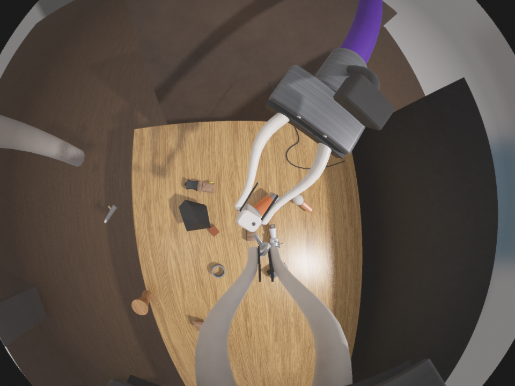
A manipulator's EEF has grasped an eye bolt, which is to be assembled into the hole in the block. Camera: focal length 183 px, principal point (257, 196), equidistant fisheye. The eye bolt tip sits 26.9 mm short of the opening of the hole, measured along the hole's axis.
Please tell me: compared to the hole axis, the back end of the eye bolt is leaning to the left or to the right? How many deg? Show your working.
Leading end at (255, 235)
30 mm back along its center line: (262, 247)
If it were straight, that would be at (256, 252)
The difference has a component of 6.1 px to the right
At about 1.19 px/mm, that's 6.1 / 1.19 = 5.1 mm
Its back end leans asin(5.1 / 30) = 10° that way, so its leading end points to the left
Answer: right, 10°
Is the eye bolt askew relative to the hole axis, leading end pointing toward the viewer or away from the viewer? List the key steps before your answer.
Leading end at (255, 235)
30 mm back along its center line: (262, 247)
If it were straight, that would be at (256, 252)
The difference has a component of 4.0 px toward the viewer
At about 0.99 px/mm, that's 4.0 / 0.99 = 4.0 mm
Its back end leans asin(4.0 / 30) = 8° that way, so its leading end points away from the viewer
Answer: away
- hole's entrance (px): (253, 224)
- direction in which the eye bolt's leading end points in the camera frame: [-0.20, -0.13, 0.97]
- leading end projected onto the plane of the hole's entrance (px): (255, 224)
